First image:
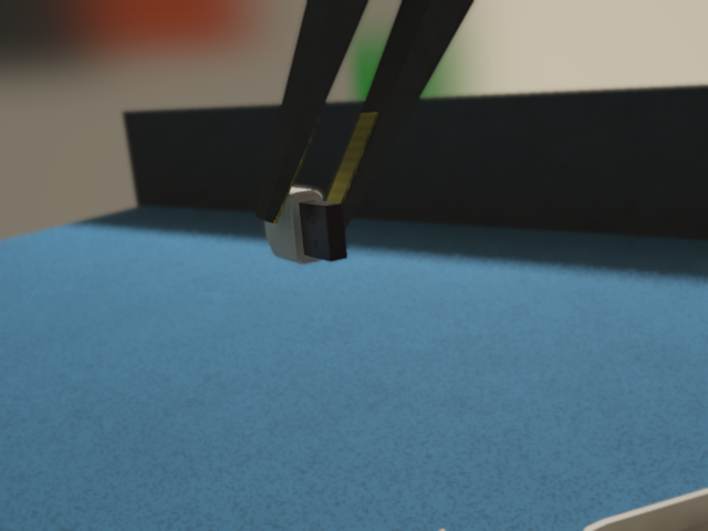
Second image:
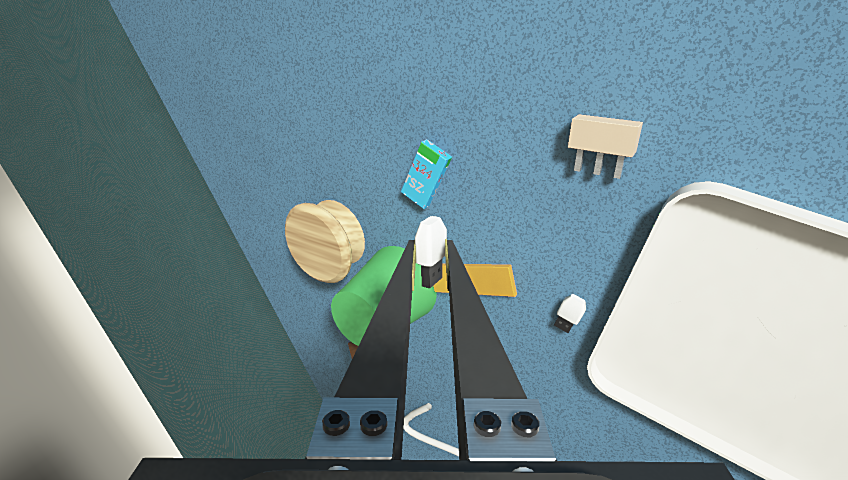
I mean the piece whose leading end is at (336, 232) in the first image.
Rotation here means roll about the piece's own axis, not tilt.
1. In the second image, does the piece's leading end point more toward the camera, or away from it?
away
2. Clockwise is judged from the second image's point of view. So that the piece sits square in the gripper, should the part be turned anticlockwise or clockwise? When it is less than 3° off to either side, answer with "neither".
anticlockwise
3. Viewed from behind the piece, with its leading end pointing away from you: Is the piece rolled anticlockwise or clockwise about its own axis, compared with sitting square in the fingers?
clockwise
